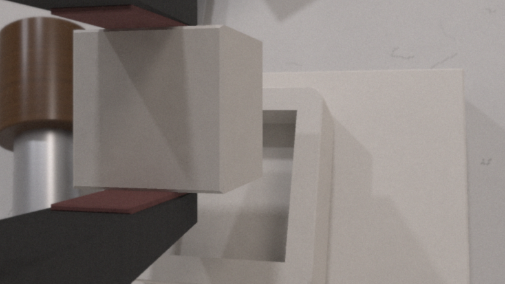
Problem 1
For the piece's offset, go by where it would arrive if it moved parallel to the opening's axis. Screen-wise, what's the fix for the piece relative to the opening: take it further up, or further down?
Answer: Take it further down on the screen.
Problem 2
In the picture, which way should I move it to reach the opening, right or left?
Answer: left
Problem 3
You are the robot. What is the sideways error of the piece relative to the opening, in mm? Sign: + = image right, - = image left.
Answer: +1.1 mm
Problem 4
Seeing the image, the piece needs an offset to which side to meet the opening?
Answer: The left
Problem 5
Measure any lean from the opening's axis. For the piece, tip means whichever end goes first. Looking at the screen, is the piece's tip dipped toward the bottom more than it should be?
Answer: No
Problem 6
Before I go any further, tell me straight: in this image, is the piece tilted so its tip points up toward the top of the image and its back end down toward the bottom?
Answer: Yes
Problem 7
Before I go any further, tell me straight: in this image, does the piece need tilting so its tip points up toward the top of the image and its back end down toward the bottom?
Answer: No
